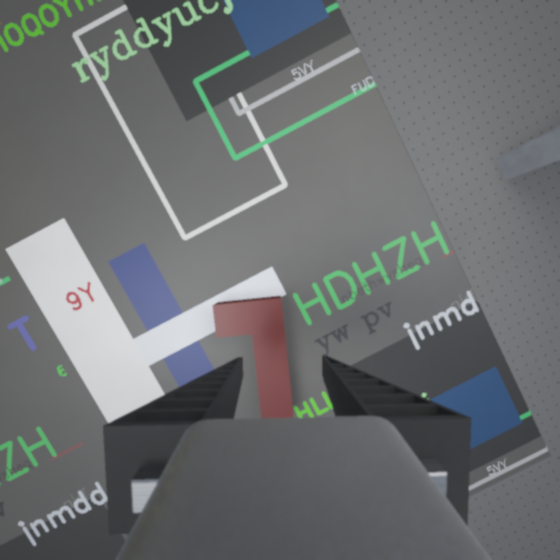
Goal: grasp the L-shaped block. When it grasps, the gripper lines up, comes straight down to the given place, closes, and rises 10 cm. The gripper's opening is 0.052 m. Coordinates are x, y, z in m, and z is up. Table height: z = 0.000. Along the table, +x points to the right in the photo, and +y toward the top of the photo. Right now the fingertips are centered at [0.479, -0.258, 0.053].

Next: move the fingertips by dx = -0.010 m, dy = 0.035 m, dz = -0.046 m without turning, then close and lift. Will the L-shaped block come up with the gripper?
No

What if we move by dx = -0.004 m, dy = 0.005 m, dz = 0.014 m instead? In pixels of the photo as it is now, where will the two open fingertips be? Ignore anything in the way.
[232, 368] and [318, 366]

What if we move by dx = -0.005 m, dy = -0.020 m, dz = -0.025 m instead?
[241, 379] and [309, 377]

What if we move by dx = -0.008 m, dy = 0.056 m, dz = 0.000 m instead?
[230, 282] and [310, 281]

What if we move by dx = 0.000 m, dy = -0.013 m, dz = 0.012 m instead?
[240, 396] and [325, 394]

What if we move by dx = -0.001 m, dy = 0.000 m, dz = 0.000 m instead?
[241, 366] and [320, 365]

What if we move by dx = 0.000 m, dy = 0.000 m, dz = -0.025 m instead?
[247, 353] and [316, 352]
